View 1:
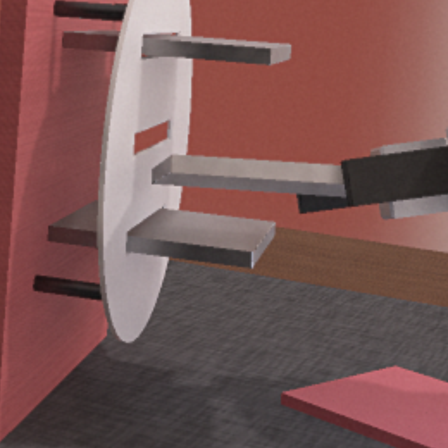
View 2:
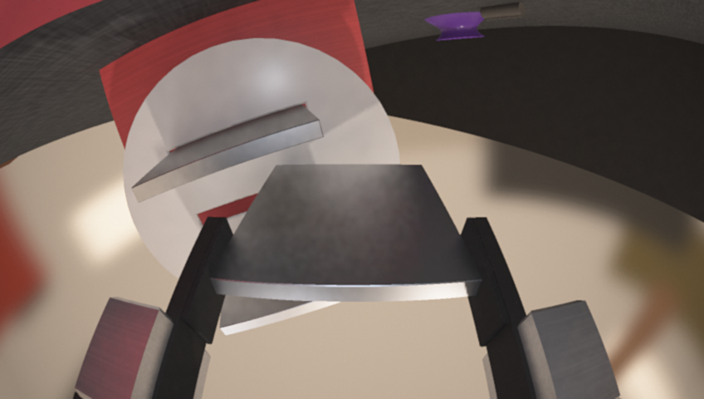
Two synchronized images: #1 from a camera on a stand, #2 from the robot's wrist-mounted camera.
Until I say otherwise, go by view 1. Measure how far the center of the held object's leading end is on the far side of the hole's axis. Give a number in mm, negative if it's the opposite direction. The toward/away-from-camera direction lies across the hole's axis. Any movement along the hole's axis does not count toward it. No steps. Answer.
-37.4

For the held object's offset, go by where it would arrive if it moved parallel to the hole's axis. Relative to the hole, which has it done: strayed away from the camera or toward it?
toward

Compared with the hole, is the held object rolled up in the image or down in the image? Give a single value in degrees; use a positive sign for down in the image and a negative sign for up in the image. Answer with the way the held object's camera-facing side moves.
-12

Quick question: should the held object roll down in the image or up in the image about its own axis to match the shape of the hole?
down

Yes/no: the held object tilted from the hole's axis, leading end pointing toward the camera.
yes

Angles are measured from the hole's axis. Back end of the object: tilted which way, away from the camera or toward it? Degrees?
Away from the camera, 16°

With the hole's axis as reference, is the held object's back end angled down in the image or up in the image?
up

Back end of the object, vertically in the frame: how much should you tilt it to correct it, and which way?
2°, down
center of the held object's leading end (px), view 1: (160, 170)
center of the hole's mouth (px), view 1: (154, 137)
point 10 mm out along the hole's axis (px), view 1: (185, 140)
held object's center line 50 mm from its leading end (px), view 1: (332, 181)
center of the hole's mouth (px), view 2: (259, 200)
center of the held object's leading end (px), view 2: (348, 169)
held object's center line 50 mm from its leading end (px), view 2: (345, 253)
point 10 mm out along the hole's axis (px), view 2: (259, 211)
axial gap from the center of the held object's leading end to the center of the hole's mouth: 10.2 mm
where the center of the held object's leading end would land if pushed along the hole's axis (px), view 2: (342, 162)
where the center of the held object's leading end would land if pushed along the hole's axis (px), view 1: (126, 166)

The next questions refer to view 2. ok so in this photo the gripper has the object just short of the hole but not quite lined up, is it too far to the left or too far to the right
too far to the right

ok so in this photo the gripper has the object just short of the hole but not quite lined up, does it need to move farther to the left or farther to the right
farther to the left
